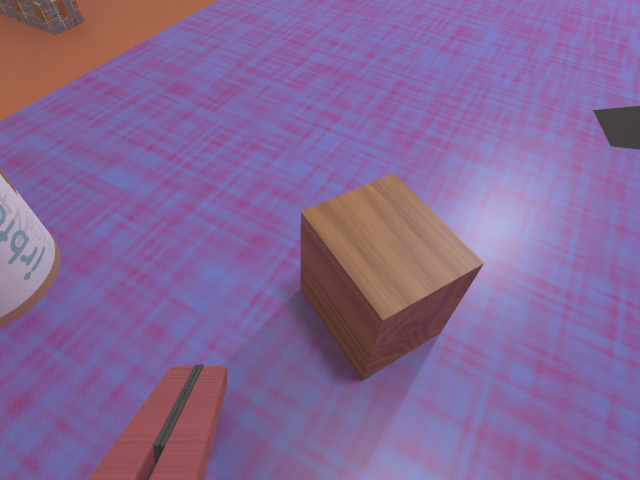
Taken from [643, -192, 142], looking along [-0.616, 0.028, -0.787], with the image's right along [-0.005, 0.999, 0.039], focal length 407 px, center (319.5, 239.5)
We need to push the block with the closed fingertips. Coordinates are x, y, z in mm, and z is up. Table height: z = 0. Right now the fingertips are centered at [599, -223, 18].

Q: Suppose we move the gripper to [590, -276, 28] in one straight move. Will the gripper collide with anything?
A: No
